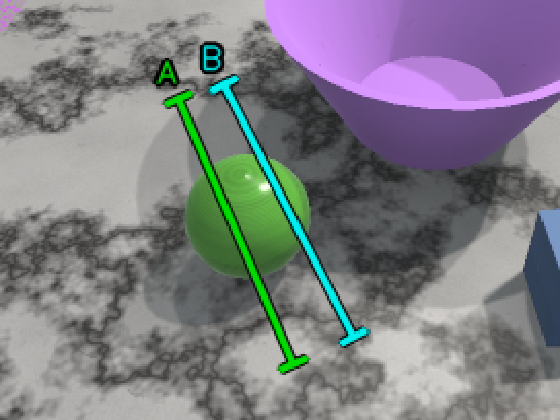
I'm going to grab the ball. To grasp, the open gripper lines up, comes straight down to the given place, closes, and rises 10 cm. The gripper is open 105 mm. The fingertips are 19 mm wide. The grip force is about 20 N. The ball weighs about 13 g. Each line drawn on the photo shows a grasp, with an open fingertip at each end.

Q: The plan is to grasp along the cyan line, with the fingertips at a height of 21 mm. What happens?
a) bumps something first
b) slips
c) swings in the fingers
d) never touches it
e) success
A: e
